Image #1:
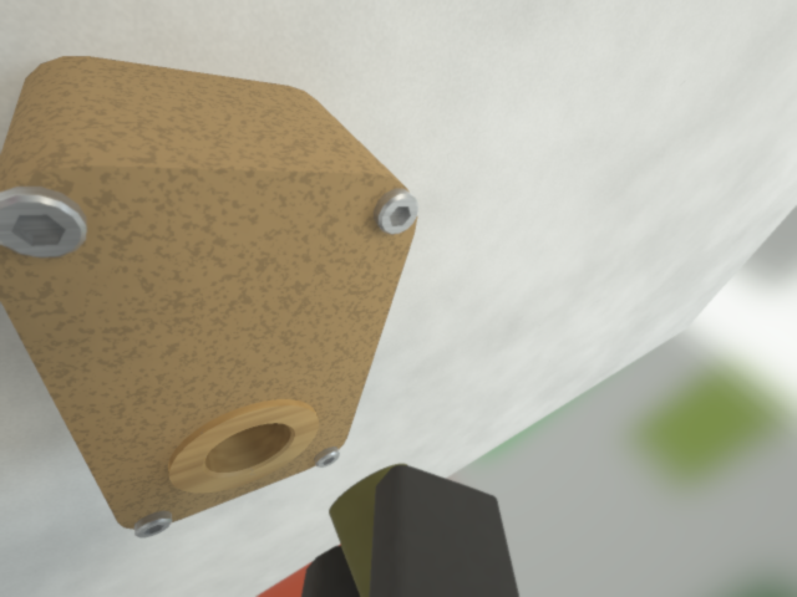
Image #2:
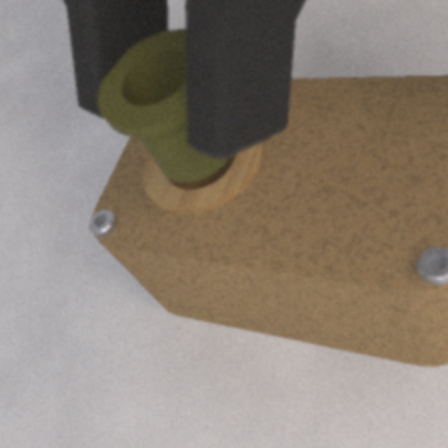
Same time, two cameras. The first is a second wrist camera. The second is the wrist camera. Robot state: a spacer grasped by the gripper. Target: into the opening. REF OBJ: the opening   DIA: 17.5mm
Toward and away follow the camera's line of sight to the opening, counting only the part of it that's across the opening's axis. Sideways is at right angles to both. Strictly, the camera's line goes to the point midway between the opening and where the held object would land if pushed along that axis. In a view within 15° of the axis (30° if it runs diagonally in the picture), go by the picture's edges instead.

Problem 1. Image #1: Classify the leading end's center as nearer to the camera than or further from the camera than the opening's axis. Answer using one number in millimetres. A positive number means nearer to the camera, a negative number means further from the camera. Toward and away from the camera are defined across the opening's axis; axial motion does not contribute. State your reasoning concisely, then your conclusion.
Image #1: leading end at x=370, y=490, opening at x=251, y=450
Image #2: leading end at x=196, y=147, opening at x=200, y=157
Let g be the gap along the axis, d the offset away from image #1's camera, and s the offset to the right in image #1
s ≈ 17.5 mm
In image #1 it looks 13.8 mm out along the axis: 0.89 g + 0.45 d - 0.05 s = 13.8
In image #2 it looks 0.4 mm across the axis (right is positive): -0.86 d - 0.51 s = 0.4
Solving: g = 22.0 mm, d = -10.8 mm
Final answer: 10.8
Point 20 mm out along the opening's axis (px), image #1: x=279, y=549
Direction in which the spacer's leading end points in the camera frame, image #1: [-0.48, -0.65, 0.59]
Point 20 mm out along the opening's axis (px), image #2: x=163, y=94
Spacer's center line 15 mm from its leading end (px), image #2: x=161, y=86
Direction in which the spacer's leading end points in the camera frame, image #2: [0.37, 0.46, 0.81]
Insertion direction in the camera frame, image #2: [0.37, 0.46, 0.80]
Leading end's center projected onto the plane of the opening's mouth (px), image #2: x=236, y=214
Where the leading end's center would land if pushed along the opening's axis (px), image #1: x=324, y=390
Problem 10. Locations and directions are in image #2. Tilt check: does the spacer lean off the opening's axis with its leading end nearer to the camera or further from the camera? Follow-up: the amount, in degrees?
0 degrees
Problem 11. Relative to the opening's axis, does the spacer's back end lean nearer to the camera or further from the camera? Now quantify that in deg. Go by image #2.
0 degrees
